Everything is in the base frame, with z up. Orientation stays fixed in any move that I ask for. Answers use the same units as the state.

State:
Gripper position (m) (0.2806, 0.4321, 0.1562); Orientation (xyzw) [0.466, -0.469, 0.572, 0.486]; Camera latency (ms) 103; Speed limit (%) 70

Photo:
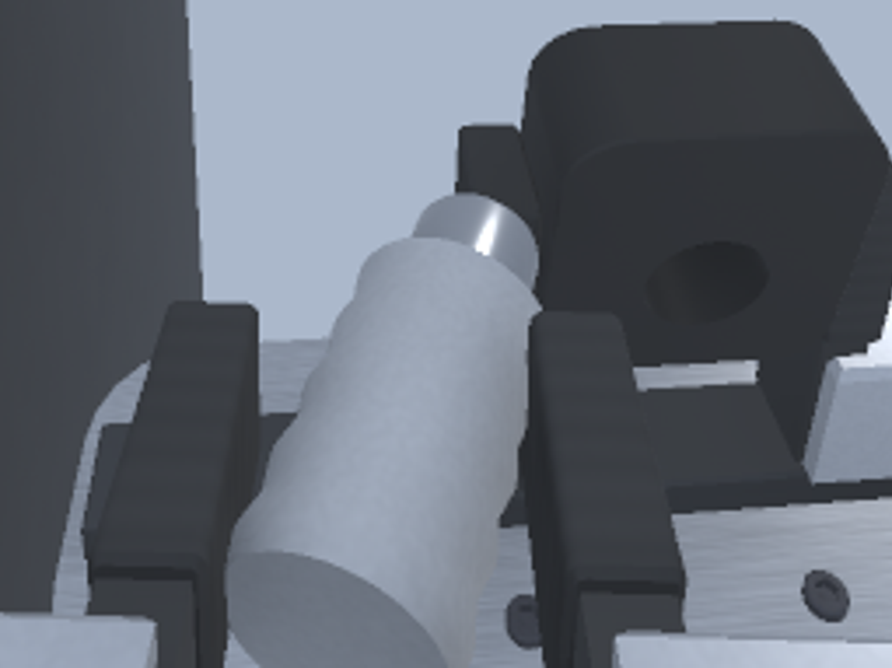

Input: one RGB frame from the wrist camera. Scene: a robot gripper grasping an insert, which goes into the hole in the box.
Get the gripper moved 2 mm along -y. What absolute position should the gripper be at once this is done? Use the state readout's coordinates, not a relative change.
(0.2806, 0.4301, 0.1562)
